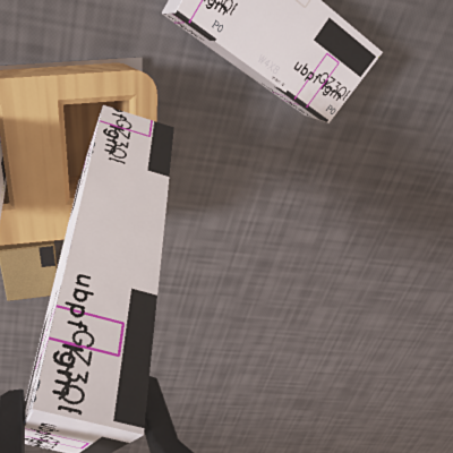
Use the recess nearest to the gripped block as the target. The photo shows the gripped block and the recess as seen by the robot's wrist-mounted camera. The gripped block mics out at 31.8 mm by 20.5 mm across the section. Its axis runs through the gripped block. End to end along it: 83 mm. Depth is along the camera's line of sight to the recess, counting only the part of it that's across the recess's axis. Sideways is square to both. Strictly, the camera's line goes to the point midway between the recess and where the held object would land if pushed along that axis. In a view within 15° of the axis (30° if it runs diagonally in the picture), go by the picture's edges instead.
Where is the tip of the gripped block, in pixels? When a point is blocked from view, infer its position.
x=122, y=156
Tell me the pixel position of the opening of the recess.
x=99, y=152
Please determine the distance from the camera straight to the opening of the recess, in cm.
17.9 cm
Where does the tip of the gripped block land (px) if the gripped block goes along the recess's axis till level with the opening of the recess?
x=104, y=130
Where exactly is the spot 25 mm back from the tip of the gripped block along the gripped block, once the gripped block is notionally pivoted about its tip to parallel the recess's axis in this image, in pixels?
x=139, y=181
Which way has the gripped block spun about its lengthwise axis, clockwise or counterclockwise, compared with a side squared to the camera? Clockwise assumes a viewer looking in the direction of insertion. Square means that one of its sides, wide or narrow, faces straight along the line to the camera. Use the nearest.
Clockwise
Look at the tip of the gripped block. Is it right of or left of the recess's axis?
Right
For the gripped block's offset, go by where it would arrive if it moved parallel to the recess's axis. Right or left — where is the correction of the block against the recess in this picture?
Left
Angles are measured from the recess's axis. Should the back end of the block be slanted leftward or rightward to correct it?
It should be slanted rightward.
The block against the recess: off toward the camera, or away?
toward the camera
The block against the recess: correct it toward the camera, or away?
away
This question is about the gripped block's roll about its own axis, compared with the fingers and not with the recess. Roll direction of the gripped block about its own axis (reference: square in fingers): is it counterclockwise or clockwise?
Clockwise
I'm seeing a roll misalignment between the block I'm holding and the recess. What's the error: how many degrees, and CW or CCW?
17° CW
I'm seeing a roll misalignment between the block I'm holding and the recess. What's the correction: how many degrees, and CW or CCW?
17° CCW
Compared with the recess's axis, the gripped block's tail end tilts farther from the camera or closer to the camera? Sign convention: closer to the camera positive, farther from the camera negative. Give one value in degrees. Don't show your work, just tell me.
-18
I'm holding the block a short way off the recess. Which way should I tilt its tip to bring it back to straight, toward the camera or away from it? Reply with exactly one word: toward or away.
away
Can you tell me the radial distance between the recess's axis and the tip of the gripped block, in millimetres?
8
